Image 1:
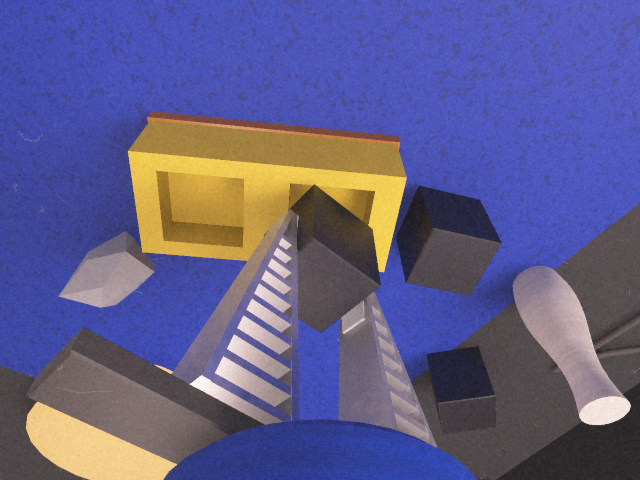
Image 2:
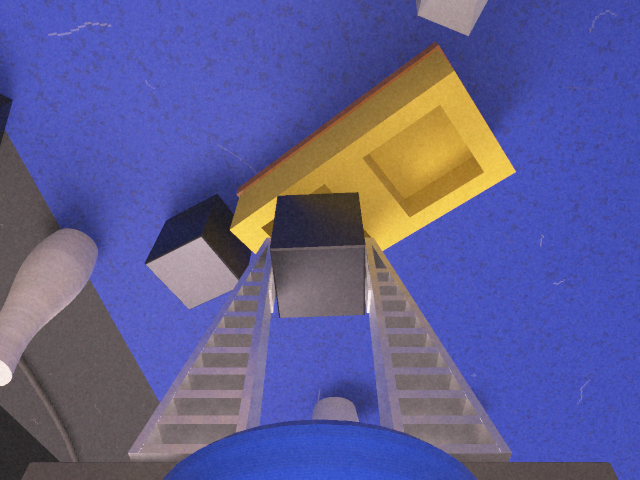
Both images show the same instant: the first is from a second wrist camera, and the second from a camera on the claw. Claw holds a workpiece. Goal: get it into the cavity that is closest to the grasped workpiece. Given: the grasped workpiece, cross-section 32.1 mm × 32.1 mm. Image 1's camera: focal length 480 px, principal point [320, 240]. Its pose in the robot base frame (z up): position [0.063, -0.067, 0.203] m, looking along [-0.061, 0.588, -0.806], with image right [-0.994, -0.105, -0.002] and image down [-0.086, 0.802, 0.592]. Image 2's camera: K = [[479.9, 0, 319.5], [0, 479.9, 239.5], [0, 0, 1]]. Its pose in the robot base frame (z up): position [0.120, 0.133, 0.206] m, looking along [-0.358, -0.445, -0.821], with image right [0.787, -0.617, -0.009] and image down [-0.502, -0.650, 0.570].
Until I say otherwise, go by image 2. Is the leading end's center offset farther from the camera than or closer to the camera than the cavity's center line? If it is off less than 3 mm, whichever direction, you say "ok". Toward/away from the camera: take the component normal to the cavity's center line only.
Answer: Closer

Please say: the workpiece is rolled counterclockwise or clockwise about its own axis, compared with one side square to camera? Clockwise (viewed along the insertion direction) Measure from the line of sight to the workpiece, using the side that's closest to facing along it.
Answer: Counterclockwise

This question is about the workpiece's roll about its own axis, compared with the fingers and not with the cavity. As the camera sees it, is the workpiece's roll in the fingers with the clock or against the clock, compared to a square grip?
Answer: against the clock

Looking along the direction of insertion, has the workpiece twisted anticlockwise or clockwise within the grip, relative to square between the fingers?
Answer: anticlockwise

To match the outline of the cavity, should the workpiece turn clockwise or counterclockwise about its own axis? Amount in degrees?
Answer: Counterclockwise, 35°

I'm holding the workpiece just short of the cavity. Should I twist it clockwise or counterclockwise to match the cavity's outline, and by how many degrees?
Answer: Counterclockwise, 35 degrees.
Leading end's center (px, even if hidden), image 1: [318, 230]
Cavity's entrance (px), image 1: [328, 222]
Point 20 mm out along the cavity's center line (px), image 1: [328, 251]
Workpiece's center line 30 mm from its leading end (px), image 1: [317, 277]
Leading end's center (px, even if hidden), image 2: [319, 226]
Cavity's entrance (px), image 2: [317, 233]
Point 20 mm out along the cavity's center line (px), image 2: [316, 262]
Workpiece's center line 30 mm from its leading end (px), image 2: [319, 272]
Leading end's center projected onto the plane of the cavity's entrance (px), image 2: [319, 224]
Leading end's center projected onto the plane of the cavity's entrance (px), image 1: [318, 227]

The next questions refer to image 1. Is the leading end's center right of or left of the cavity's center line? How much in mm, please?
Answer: Left, 4.2 mm

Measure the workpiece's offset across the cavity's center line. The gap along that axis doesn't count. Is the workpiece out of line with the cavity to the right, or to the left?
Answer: left

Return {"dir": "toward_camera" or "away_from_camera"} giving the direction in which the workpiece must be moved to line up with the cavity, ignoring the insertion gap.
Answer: {"dir": "toward_camera"}

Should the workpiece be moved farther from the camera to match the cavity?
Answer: No
